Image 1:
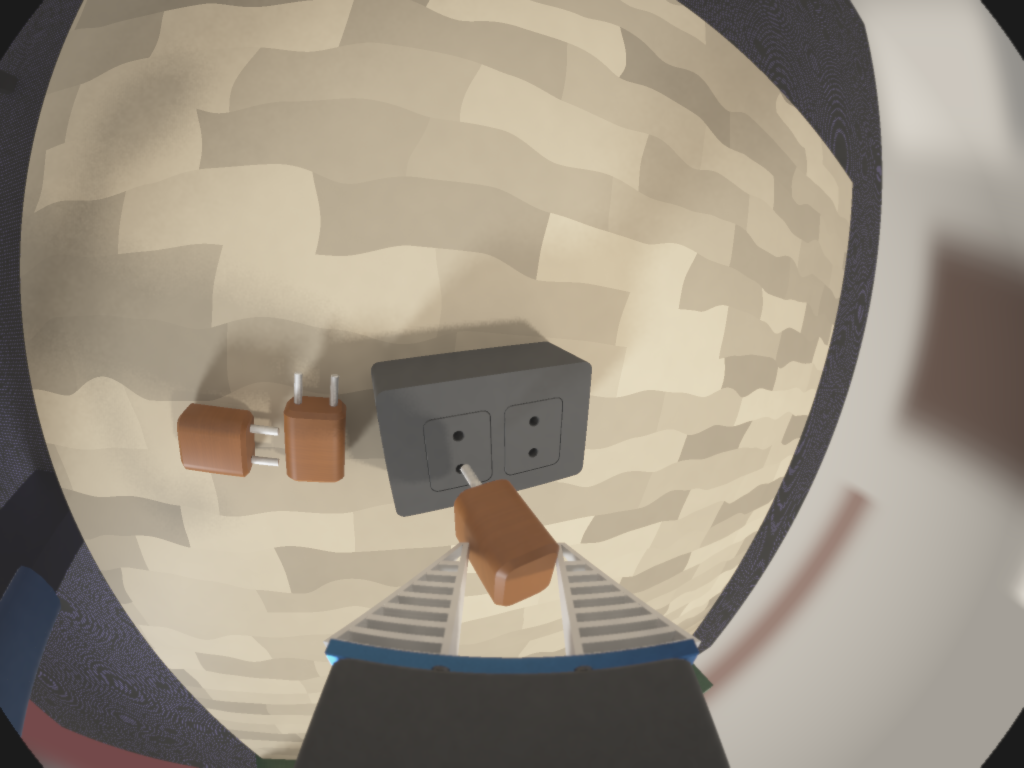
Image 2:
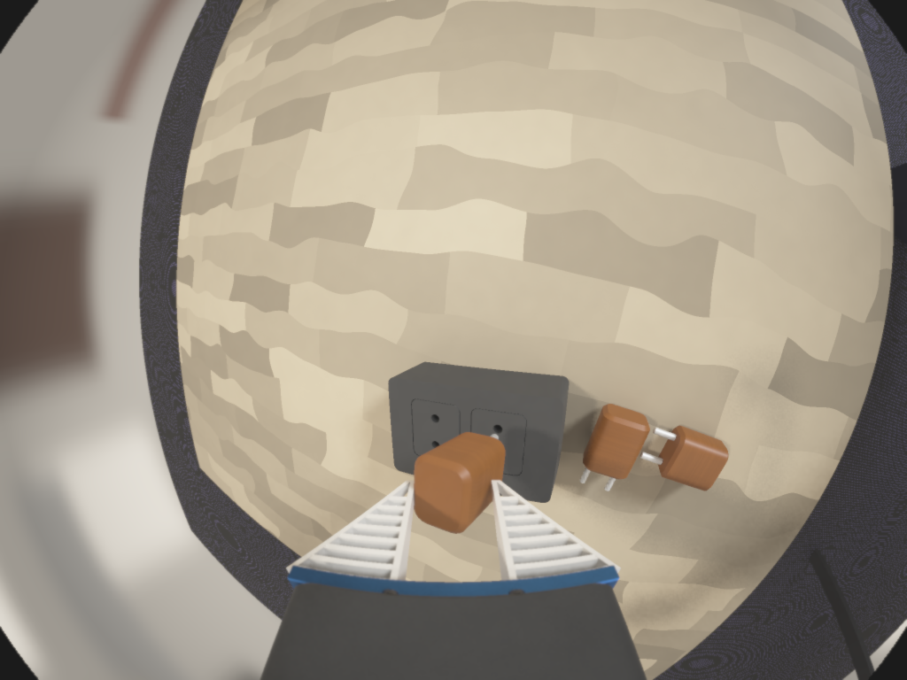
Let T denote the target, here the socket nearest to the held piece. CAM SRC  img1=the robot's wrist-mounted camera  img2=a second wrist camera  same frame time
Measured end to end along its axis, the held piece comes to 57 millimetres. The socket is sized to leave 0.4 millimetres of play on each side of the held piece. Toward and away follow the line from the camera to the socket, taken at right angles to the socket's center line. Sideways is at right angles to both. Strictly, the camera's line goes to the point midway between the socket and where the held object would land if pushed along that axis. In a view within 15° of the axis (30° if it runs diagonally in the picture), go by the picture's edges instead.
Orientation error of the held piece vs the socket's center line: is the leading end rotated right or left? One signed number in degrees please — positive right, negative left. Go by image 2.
9
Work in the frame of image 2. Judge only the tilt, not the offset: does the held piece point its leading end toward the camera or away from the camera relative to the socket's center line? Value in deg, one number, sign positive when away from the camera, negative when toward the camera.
5
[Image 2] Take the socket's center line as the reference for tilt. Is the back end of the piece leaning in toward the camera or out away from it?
toward
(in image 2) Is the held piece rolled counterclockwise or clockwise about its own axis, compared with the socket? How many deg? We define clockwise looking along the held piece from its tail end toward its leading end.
0°
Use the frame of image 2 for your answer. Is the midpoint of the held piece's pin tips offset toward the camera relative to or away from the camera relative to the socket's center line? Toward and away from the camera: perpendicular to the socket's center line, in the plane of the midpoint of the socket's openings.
Toward
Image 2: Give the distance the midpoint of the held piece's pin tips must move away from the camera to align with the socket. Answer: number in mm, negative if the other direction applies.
5.1
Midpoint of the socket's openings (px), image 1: (459, 452)
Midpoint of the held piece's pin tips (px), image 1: (465, 482)
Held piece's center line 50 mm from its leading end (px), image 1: (519, 567)
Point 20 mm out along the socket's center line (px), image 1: (472, 474)
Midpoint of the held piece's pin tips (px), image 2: (493, 454)
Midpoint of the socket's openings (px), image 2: (496, 443)
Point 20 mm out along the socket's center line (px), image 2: (486, 459)
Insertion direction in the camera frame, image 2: [0.39, -0.17, 0.90]
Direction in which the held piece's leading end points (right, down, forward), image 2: [0.48, -0.01, 0.88]
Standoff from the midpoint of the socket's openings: 19.5 mm
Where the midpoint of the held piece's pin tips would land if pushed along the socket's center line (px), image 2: (502, 438)
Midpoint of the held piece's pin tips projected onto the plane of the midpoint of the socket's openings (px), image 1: (453, 461)
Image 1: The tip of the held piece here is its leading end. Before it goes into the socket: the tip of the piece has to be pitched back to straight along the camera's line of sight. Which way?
Away from the lens
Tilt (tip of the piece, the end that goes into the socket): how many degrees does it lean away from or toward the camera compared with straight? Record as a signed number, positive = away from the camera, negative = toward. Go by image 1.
-10°
